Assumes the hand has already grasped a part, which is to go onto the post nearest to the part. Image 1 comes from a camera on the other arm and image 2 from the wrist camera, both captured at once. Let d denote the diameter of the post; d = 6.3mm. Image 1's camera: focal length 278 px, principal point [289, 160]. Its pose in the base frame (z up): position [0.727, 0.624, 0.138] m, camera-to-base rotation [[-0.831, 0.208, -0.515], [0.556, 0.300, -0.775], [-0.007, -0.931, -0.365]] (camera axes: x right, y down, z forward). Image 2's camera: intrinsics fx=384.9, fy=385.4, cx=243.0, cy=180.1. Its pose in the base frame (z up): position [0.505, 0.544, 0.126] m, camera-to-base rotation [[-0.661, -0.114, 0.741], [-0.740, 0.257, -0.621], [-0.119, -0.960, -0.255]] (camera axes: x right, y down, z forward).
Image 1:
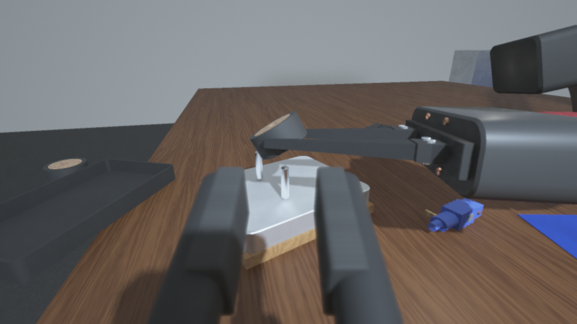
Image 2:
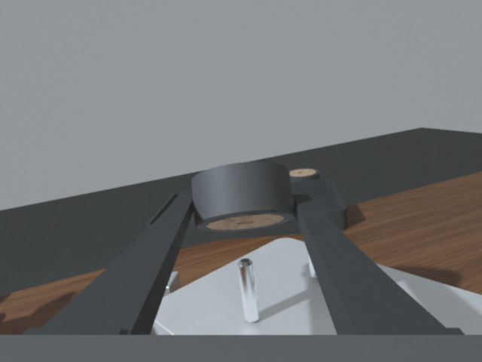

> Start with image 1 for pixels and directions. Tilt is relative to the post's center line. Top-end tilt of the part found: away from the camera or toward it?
The top end is tilted 5° away from the camera.
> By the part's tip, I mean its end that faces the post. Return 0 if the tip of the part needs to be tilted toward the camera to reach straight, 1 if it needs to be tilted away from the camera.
1
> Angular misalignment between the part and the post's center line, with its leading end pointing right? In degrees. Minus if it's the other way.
+30
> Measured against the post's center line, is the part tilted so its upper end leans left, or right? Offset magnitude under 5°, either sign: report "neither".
Left
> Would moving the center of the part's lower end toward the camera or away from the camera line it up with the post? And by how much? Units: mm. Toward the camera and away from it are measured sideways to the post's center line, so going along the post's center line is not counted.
Toward, 2.2 mm
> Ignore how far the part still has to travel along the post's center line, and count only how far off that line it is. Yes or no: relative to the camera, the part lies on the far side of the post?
Yes
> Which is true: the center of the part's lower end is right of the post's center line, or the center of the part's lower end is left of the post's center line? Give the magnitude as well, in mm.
Right, 0.3 mm
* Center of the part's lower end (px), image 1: [284, 145]
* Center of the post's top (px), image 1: [284, 166]
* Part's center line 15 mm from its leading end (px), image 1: [274, 129]
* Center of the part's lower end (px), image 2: [245, 222]
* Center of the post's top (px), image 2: [244, 260]
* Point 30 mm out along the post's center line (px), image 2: [235, 190]
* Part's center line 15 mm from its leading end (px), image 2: [241, 186]
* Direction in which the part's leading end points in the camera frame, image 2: [0.11, 0.96, -0.27]
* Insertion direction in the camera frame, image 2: [0.12, 0.96, 0.25]
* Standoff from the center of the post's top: 16.2 mm
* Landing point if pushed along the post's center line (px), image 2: [250, 259]
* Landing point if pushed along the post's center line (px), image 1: [285, 165]
